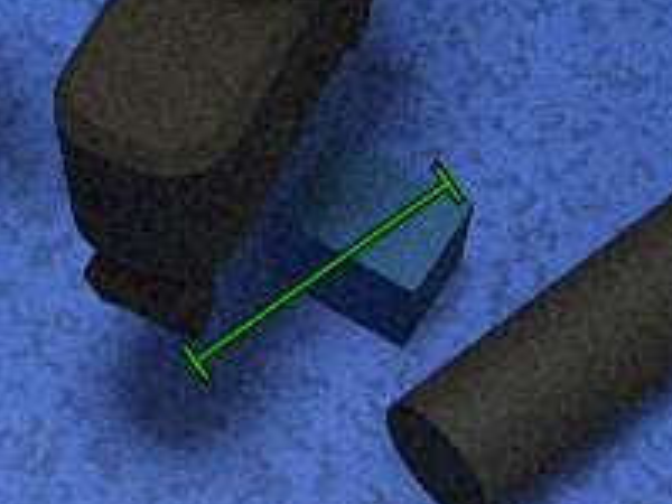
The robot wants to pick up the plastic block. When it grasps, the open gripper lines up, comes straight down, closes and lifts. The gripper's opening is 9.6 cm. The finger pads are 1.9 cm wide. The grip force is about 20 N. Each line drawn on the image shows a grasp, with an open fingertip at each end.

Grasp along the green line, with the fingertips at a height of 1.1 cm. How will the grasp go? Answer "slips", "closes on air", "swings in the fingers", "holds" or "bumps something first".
holds
